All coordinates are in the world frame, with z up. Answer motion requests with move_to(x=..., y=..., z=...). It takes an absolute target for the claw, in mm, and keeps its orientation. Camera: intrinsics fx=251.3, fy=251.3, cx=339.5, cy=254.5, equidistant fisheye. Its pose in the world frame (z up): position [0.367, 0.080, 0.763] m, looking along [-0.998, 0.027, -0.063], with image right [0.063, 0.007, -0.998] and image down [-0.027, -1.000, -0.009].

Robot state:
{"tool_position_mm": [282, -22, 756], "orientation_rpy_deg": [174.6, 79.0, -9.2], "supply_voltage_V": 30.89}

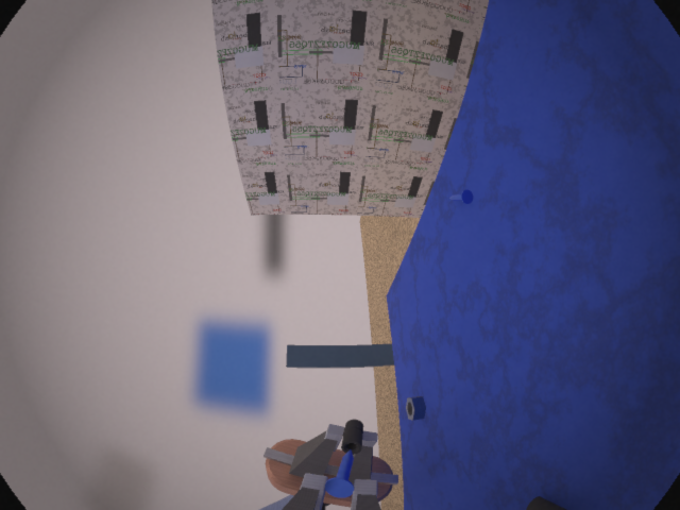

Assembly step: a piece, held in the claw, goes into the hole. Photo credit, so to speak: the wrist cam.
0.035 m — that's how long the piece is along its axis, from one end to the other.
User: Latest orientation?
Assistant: [174.6, 79.0, -9.2]
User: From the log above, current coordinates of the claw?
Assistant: [282, -22, 756]
